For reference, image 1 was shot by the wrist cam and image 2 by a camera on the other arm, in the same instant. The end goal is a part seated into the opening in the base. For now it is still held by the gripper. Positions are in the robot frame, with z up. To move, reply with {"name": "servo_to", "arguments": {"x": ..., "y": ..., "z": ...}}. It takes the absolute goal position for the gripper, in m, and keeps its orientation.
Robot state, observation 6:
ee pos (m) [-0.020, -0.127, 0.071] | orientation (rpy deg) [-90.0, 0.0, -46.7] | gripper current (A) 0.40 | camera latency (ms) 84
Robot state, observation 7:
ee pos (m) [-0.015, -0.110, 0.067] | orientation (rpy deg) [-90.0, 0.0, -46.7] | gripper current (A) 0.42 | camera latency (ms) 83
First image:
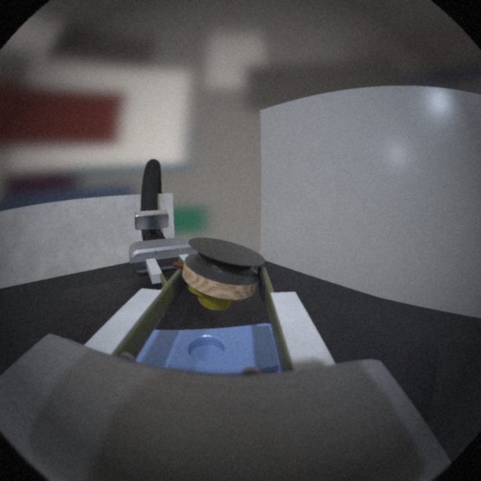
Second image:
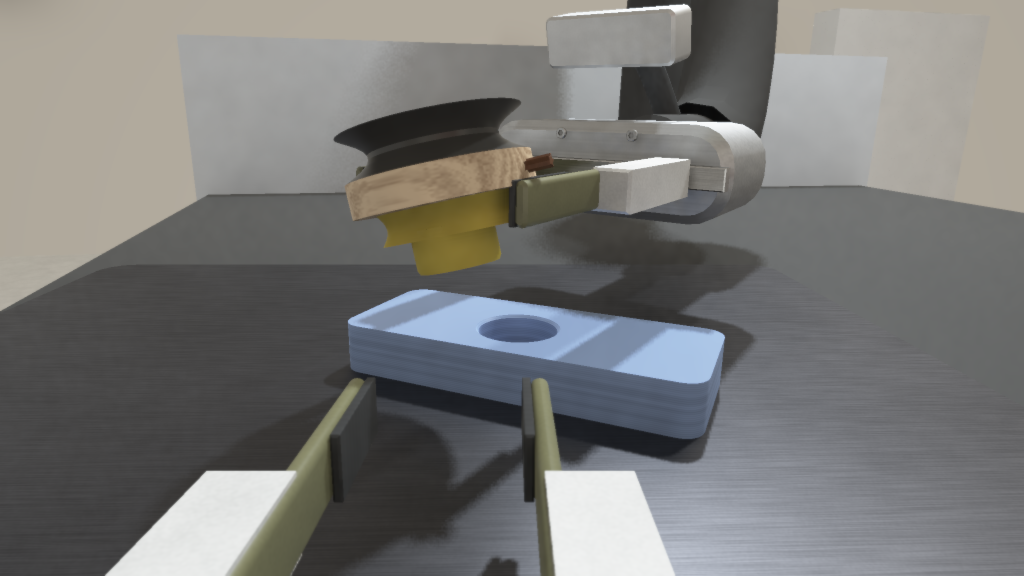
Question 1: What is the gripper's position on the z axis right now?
0.067 m
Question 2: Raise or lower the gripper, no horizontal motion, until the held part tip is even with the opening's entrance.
{"name": "servo_to", "arguments": {"x": -0.015, "y": -0.110, "z": 0.040}}
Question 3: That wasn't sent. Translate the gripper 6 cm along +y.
{"name": "servo_to", "arguments": {"x": -0.015, "y": -0.050, "z": 0.067}}
